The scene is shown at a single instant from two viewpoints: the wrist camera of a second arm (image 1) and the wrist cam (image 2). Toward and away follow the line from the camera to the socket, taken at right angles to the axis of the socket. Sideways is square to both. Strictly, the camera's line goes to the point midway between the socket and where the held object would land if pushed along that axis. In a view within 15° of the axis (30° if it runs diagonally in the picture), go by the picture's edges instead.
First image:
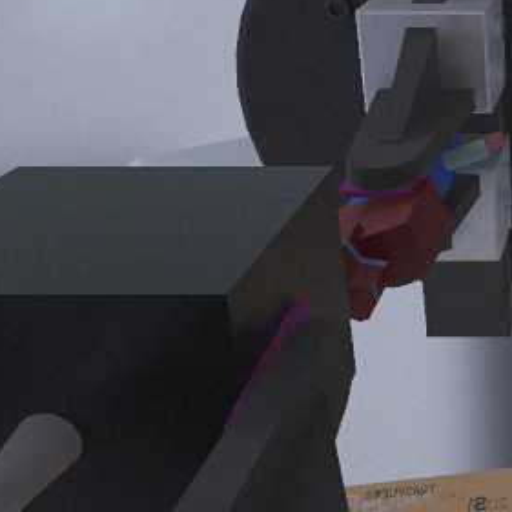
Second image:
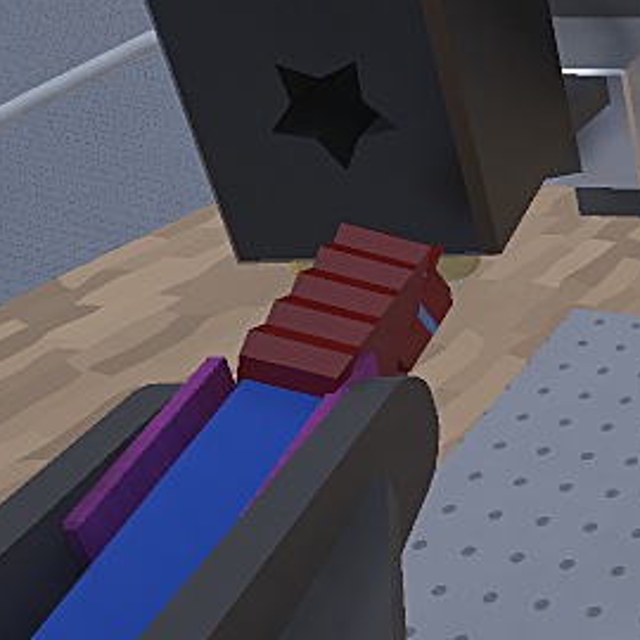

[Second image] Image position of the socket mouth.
(329, 111)
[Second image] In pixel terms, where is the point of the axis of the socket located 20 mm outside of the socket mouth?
(192, 246)
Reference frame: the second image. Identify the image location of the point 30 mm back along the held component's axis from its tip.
(202, 556)
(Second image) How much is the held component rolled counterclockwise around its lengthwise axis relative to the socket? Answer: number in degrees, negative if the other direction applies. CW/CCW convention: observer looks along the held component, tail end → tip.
-20.9
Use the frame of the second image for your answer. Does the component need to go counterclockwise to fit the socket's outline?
Yes
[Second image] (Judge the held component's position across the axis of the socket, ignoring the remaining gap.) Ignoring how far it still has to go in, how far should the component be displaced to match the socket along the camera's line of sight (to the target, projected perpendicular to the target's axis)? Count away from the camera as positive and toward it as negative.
-4 mm
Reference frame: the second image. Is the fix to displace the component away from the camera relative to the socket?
No
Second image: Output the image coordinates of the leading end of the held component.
(410, 266)
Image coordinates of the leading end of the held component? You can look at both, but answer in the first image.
(337, 299)
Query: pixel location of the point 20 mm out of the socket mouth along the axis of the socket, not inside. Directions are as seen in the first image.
(275, 194)
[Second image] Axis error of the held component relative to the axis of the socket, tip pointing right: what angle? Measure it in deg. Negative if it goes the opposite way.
0.4
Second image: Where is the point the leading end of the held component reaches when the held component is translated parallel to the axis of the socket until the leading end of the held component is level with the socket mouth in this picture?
(438, 226)
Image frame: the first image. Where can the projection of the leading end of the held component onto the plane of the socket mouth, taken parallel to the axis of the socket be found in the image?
(318, 331)
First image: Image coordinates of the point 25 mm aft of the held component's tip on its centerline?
(395, 201)
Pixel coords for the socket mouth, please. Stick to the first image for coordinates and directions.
(200, 276)
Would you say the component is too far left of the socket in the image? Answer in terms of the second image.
No
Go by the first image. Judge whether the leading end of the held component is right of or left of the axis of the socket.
right
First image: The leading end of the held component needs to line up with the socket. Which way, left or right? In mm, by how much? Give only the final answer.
left, 13 mm
